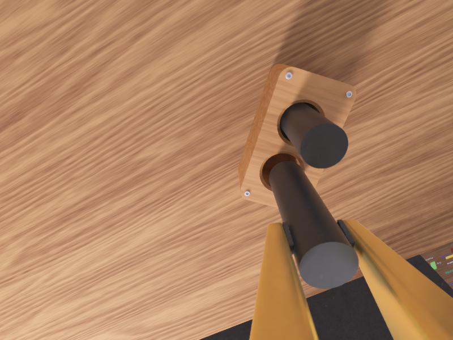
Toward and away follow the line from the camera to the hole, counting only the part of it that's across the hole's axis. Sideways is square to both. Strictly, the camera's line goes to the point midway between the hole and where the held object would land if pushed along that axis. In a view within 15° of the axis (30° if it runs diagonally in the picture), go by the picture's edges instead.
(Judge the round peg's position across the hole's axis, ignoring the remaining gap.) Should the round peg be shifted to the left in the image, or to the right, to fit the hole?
It should be shifted to the left.

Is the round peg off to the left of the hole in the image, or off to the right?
It's off to the right.

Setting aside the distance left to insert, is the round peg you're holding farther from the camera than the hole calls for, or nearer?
Farther

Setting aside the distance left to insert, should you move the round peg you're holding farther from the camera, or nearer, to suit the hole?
Nearer
